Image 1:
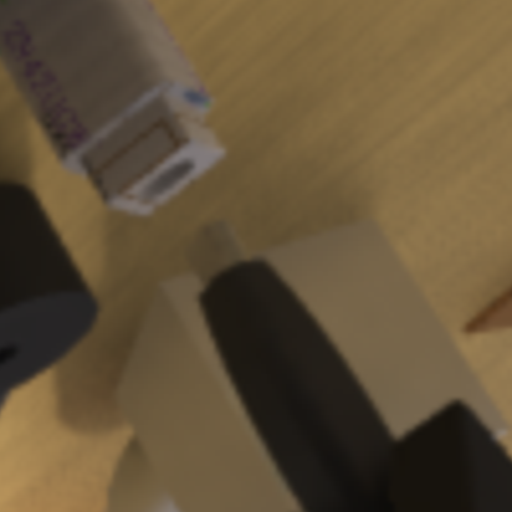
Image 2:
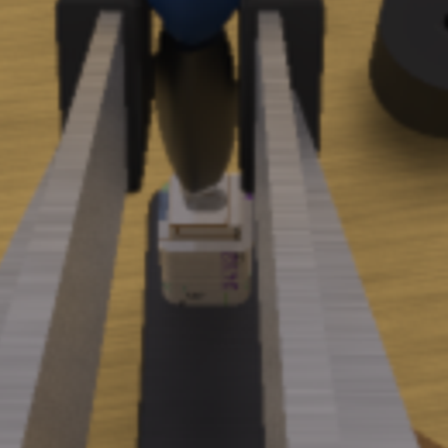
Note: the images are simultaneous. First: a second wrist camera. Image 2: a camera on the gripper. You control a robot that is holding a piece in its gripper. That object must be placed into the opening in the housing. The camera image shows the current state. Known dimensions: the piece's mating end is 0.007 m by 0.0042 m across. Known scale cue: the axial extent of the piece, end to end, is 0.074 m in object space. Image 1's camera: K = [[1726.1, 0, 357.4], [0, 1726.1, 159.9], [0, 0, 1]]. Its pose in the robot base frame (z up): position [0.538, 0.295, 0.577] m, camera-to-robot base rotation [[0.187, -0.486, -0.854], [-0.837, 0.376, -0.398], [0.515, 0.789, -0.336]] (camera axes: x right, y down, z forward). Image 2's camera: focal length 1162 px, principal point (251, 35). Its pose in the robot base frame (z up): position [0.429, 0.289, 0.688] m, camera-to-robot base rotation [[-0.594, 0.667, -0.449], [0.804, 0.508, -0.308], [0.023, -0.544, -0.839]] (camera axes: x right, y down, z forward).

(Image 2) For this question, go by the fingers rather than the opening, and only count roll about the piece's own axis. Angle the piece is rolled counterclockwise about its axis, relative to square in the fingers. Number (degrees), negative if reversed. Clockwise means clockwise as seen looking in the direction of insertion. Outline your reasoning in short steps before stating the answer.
Across its tip, its midline runs from (180, 193) to (217, 176)
Square in the fingers, that would run from (178, 184) to (219, 184)
So it's rolled about 27° counterclockwise
Answer: 27
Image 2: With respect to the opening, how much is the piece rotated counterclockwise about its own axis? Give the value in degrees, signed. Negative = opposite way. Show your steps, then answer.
Across its tip, its midline runs from (180, 193) to (217, 176)
Matched to the opening, that would run from (178, 184) to (219, 184)
So it's rolled about 27° counterclockwise
Answer: 27
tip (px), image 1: (206, 237)
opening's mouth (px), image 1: (166, 180)
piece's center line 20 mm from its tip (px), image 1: (294, 383)
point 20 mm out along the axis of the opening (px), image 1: (251, 321)
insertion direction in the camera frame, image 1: [-0.51, -0.79, 0.34]
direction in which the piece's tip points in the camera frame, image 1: [-0.51, -0.79, 0.34]
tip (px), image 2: (198, 184)
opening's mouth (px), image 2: (205, 199)
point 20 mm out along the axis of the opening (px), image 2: (204, 146)
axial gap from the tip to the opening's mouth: 9.2 mm
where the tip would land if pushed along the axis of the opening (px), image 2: (199, 207)
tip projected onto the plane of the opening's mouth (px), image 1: (167, 172)
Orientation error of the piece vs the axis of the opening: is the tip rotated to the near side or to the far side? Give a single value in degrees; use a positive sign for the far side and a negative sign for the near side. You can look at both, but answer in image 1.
0
